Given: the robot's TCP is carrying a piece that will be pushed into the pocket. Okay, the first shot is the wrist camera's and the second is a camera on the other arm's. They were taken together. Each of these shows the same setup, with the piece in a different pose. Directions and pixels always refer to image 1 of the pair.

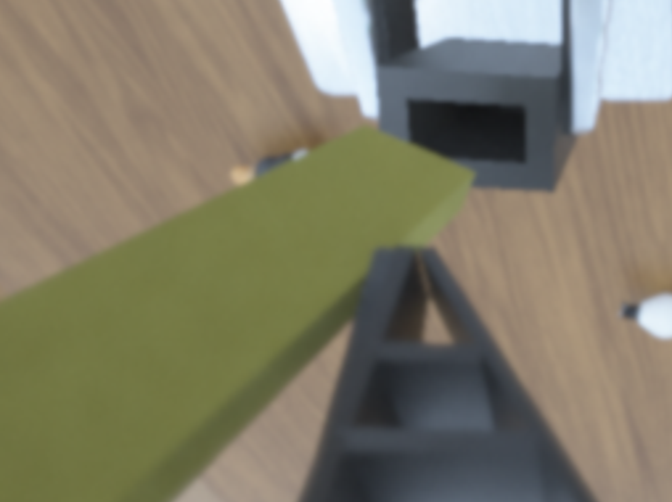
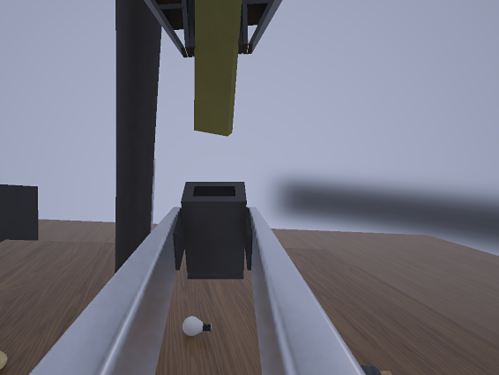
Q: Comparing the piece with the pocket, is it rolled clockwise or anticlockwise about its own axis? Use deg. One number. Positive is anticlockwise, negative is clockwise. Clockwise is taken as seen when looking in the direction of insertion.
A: -21
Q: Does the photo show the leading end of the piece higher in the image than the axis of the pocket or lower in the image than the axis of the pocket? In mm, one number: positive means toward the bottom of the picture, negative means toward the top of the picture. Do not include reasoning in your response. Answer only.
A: -2
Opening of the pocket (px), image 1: (467, 131)

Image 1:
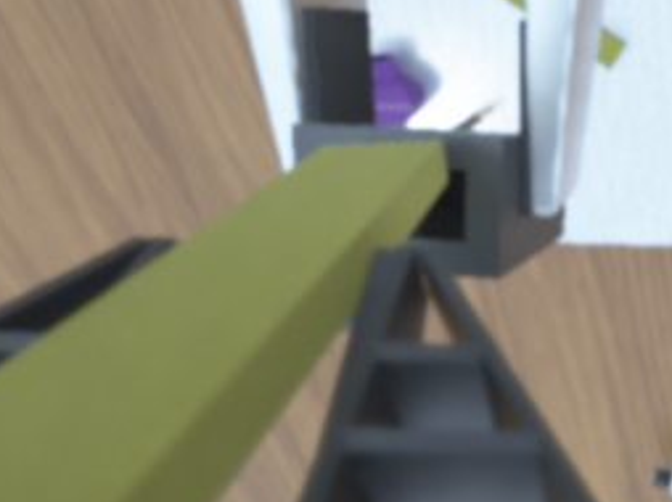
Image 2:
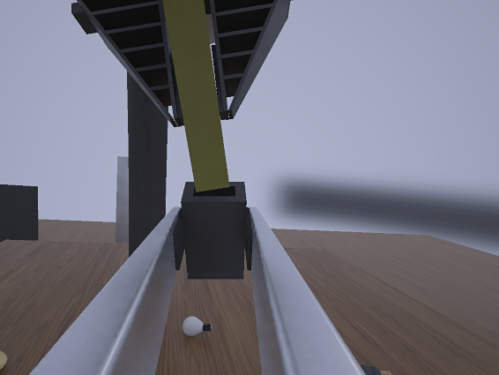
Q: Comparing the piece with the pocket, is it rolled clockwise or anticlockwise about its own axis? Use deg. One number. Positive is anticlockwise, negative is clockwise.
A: +6
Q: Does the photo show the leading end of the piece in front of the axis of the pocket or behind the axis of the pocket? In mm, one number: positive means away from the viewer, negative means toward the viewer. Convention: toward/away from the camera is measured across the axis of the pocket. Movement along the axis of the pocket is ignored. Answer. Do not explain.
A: -2
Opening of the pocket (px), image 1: (395, 201)

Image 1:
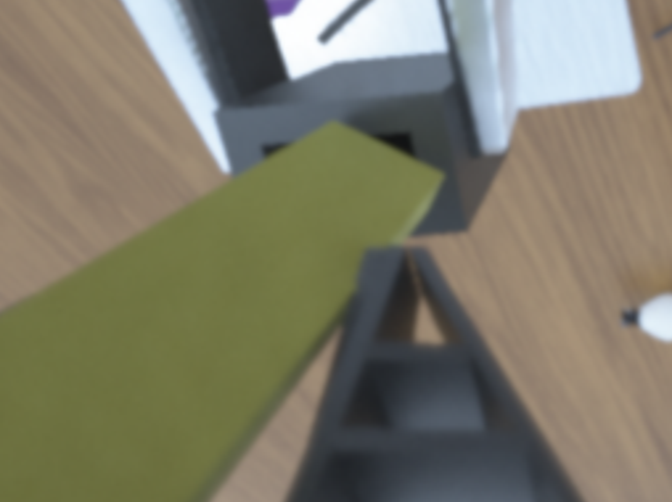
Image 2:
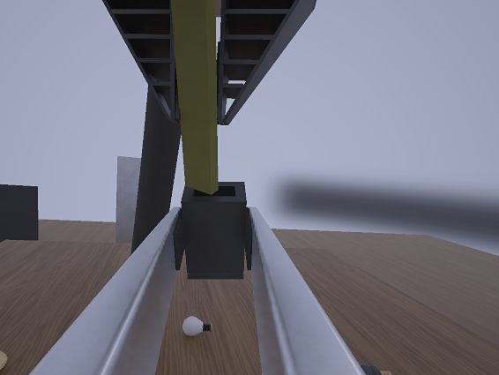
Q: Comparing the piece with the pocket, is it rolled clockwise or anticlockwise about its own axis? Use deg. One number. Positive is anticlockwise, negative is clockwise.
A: -34
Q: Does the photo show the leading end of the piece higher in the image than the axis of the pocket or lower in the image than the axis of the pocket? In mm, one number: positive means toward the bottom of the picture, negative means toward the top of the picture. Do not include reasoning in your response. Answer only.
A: -2
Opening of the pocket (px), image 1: (344, 174)

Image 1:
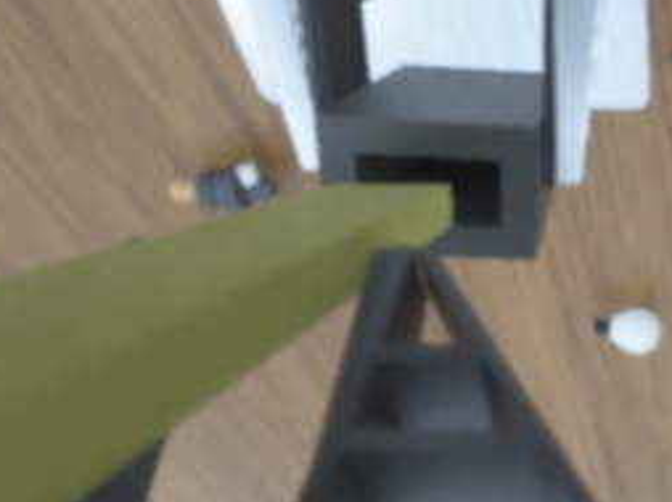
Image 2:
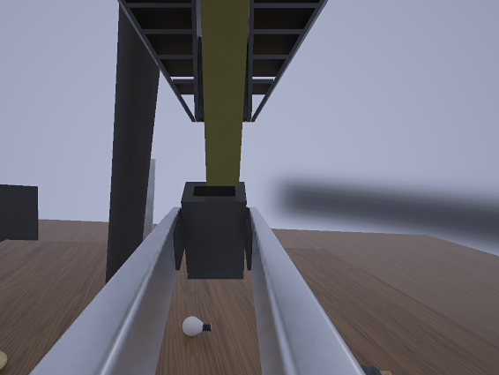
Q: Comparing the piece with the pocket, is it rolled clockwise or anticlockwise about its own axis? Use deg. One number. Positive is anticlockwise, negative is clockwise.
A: +2
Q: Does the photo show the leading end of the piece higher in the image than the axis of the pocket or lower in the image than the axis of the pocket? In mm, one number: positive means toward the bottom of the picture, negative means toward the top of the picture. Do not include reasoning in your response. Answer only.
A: 0
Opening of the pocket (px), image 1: (429, 191)

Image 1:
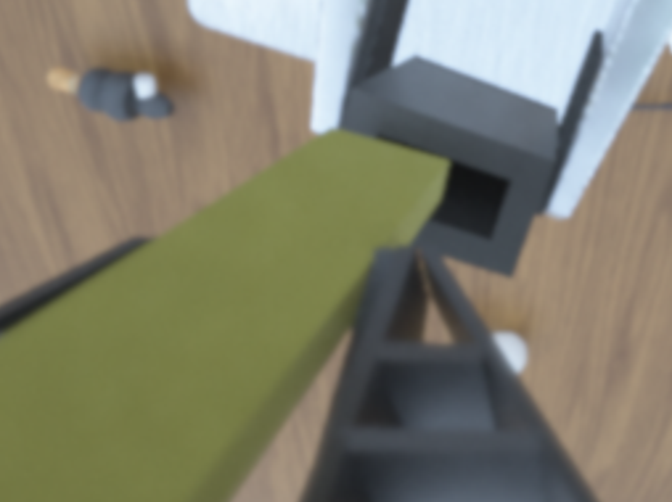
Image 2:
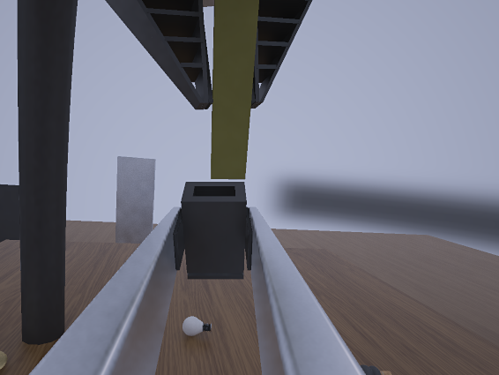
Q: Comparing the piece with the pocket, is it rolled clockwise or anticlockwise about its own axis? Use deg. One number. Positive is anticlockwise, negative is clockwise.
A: +4
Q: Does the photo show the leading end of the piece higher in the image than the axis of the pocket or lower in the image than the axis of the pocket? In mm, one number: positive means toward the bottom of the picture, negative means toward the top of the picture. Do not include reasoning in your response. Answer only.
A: -6
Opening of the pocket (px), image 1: (436, 188)

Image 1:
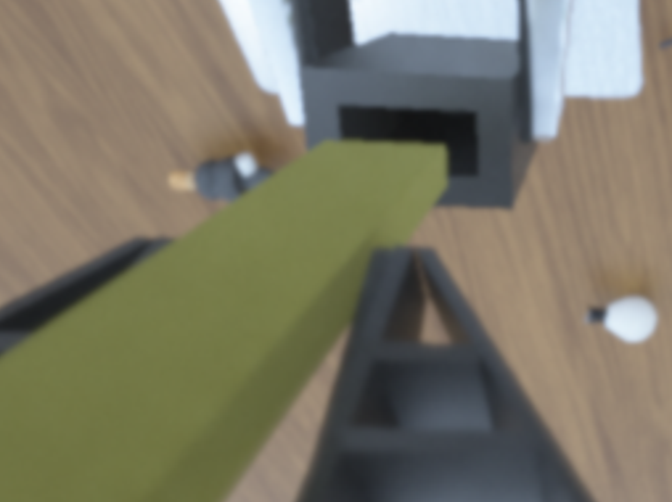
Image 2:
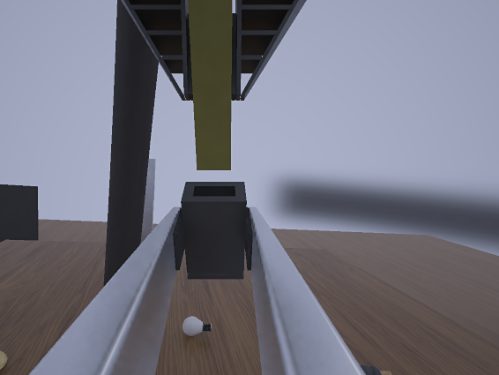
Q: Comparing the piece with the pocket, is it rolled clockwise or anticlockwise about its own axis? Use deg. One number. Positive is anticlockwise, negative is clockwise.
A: 0
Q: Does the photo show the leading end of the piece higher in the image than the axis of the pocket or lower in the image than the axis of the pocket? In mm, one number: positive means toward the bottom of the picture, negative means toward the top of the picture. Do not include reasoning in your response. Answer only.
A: 0
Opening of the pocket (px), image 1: (409, 141)
